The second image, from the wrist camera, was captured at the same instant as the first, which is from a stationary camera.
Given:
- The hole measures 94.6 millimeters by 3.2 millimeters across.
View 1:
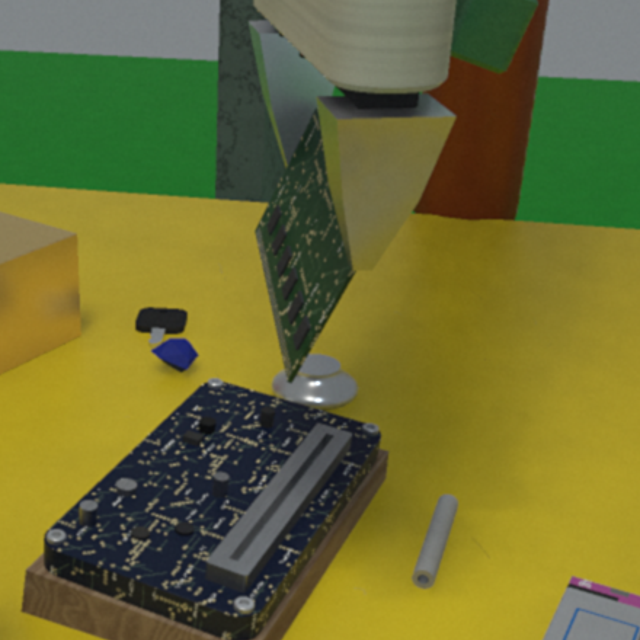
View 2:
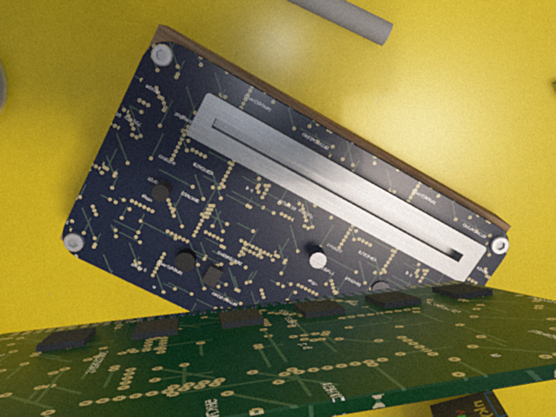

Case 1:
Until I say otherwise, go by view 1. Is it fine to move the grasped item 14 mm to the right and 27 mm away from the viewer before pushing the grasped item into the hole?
No. That move goes the wrong way. Swing the grasped item's tail end 18.6° to the left and 6.0° away from the viewer, pivoting on its leading end. Turn it 32.1° clockwise, as seen from its tail end. Move the grasped item 14 mm to the right and 27 mm toward the viewer. Then slide it straight in.
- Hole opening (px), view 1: (286, 491)
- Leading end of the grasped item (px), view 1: (271, 301)
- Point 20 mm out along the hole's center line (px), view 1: (292, 444)
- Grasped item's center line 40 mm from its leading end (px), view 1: (321, 207)
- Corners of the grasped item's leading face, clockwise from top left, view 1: (255, 234), (259, 236), (290, 379), (286, 378)
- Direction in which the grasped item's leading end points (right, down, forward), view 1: [-0.37, 0.71, 0.60]
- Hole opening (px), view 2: (343, 193)
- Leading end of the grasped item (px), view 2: (250, 308)
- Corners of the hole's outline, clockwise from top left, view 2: (218, 119), (461, 253), (456, 261), (213, 128)
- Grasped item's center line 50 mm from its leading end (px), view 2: (313, 394)
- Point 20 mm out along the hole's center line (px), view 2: (354, 210)
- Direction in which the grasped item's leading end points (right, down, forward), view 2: [-0.18, 0.03, 0.98]
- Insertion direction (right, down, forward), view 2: [-0.03, -0.27, 0.96]
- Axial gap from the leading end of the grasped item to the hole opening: 62 mm
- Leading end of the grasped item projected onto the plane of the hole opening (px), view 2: (255, 220)
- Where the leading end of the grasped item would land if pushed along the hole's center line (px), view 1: (253, 448)
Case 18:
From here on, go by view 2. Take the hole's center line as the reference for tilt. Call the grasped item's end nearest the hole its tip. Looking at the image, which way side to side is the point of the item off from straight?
Left
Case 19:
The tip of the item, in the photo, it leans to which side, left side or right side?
left
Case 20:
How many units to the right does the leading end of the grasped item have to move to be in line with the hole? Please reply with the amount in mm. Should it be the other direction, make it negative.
30
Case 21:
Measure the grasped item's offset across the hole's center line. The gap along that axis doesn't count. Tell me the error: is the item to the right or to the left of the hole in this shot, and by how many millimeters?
To the left, 30 millimeters
